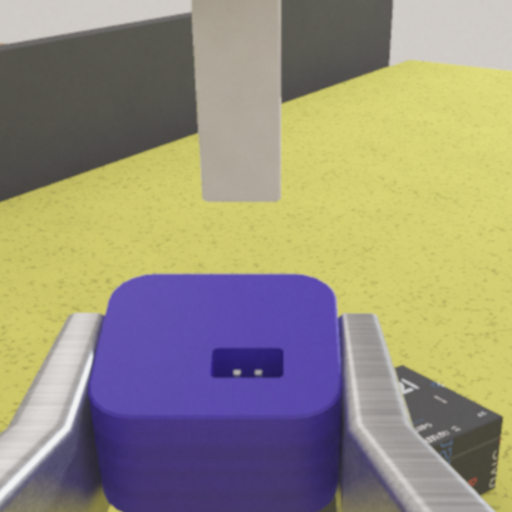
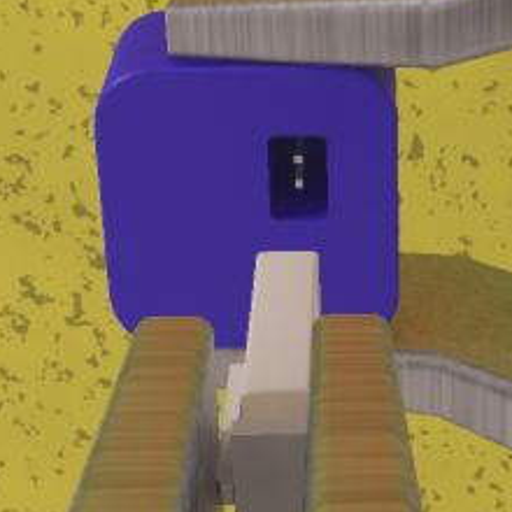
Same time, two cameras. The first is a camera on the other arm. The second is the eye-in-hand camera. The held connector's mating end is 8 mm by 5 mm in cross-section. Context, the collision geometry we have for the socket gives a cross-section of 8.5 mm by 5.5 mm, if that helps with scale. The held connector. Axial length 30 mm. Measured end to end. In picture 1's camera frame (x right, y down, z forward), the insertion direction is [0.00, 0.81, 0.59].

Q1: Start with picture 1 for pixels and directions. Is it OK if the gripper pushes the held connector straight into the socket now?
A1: Yes. It's lined up and straight, so guide it straight in.
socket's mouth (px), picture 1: (247, 362)
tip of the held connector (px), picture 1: (242, 190)
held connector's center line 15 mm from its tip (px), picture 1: (238, 52)
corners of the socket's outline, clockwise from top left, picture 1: (212, 347), (283, 347), (283, 378), (209, 378)
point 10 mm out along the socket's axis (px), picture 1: (245, 292)
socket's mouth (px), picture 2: (298, 178)
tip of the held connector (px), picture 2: (289, 293)
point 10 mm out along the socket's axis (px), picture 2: (294, 225)
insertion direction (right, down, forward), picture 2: [-0.01, -0.49, 0.87]
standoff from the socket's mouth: 23 mm
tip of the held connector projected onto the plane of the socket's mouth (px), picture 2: (298, 178)
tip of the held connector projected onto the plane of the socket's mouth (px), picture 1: (247, 362)
